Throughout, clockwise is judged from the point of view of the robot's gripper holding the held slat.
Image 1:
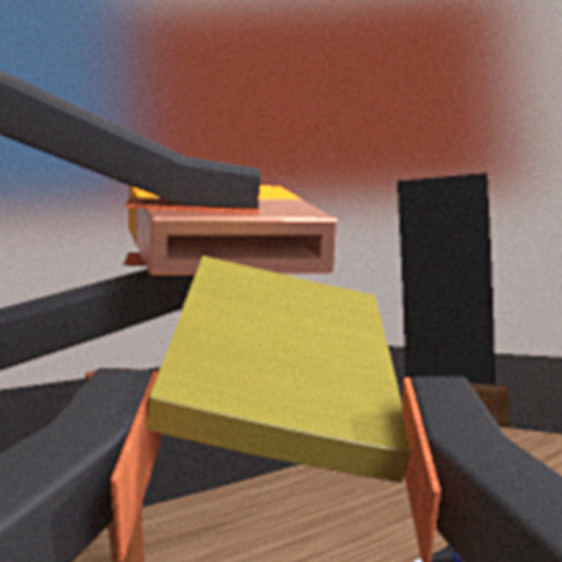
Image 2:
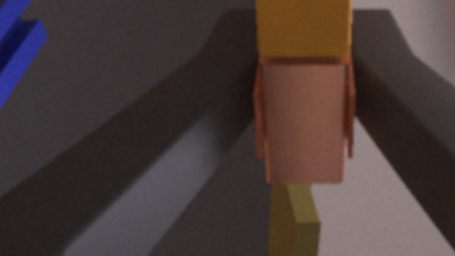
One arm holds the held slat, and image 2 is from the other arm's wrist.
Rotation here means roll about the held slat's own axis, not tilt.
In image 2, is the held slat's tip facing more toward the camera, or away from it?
toward
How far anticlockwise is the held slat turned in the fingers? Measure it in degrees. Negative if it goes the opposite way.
-12
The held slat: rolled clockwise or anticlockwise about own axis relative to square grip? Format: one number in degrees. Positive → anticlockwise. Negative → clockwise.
-12
